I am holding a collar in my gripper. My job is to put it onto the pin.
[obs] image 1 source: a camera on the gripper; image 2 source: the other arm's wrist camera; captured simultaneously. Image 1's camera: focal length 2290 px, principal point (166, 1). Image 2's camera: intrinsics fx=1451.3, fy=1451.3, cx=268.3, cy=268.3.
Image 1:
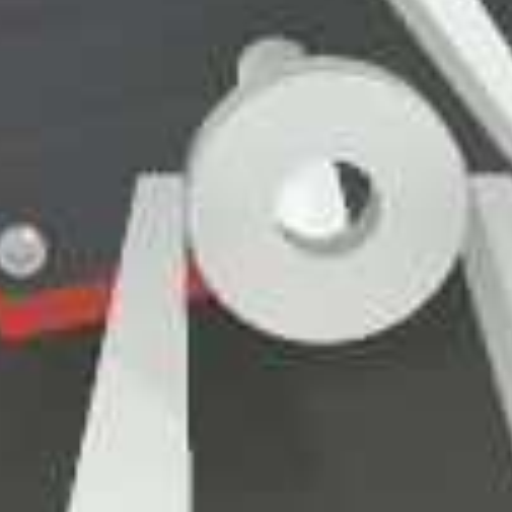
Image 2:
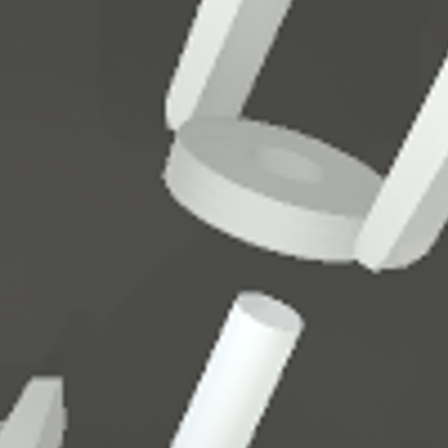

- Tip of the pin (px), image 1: (304, 222)
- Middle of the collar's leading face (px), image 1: (320, 189)
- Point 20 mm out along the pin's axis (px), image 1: (325, 325)
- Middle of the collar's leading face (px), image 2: (272, 208)
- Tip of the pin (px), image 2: (269, 311)
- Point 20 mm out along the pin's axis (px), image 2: (347, 138)
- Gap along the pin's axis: 12.6 mm
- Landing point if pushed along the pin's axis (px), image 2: (223, 320)
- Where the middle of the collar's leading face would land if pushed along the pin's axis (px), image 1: (306, 132)
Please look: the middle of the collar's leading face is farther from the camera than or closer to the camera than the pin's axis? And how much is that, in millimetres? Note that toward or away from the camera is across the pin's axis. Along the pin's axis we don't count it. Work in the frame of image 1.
Closer, 7.8 mm
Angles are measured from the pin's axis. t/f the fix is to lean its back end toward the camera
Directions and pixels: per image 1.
false
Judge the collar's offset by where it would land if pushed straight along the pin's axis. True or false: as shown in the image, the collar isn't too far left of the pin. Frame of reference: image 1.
True
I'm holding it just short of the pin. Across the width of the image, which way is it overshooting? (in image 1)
To the right.
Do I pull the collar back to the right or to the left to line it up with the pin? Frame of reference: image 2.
right
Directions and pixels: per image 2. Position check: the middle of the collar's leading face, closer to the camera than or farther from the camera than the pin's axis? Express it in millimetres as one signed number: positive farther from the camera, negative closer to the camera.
-6.9
